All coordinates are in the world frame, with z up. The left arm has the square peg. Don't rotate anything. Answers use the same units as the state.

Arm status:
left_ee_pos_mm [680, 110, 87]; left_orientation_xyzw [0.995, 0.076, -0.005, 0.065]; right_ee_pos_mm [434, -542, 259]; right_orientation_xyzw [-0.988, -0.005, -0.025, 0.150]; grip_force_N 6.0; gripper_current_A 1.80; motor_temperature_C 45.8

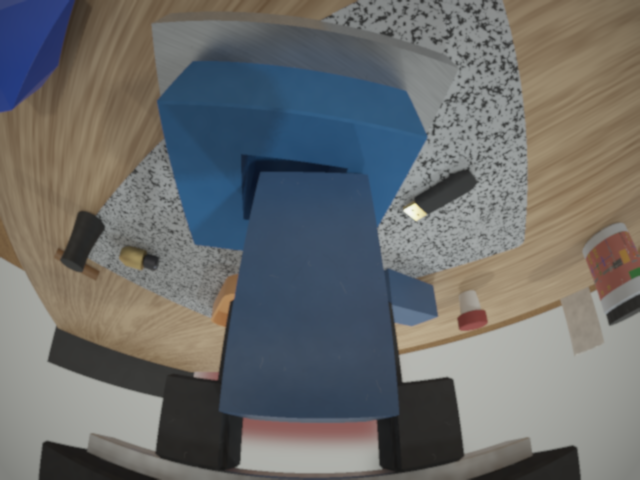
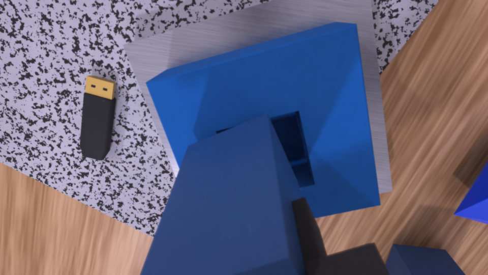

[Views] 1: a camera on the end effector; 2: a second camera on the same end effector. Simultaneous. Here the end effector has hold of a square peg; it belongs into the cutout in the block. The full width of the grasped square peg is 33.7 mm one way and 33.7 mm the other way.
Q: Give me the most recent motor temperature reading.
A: 45.8 C
